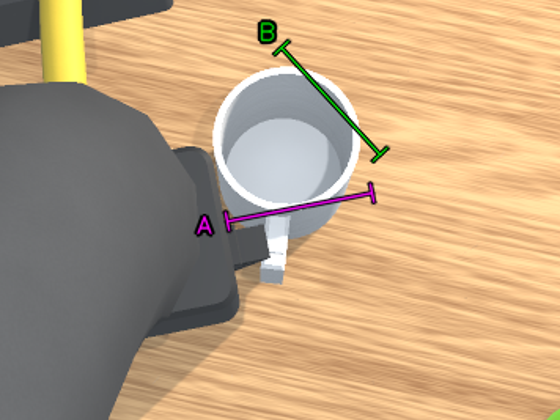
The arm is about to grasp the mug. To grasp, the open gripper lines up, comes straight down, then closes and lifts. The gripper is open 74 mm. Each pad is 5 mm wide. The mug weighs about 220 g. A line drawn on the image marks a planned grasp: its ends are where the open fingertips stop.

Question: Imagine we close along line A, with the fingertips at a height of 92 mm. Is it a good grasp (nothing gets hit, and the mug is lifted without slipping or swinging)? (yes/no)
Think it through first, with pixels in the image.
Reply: Open fingertips: (227, 221) and (372, 193)
Way in: clear.
The fingers overlap it by 10 mm from their tips.
They meet a corner or a slope.
That's too steep for friction to hold.
Answer: no
